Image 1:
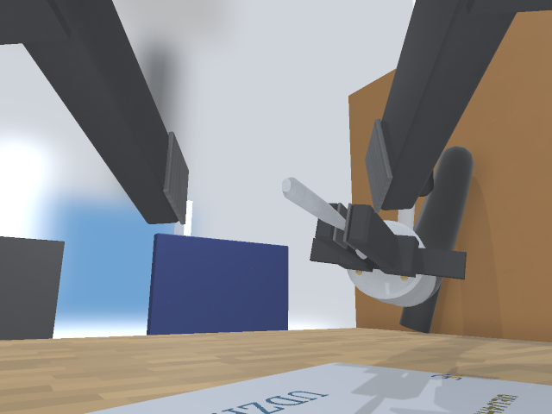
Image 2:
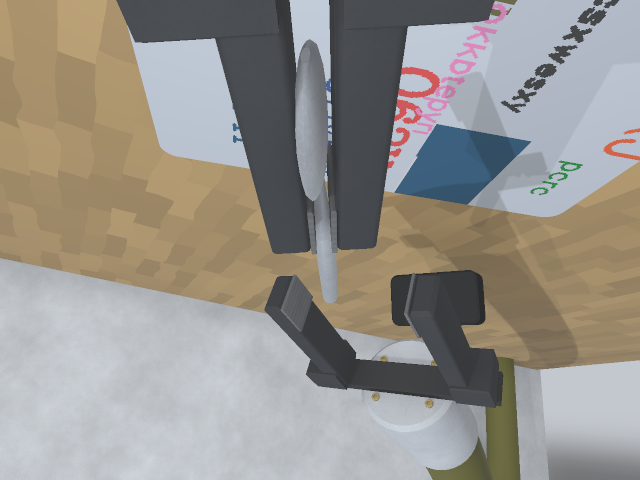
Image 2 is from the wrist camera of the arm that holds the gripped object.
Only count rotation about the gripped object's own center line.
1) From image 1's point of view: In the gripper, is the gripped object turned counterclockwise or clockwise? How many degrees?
counterclockwise, 8.4°
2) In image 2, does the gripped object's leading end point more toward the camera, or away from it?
away
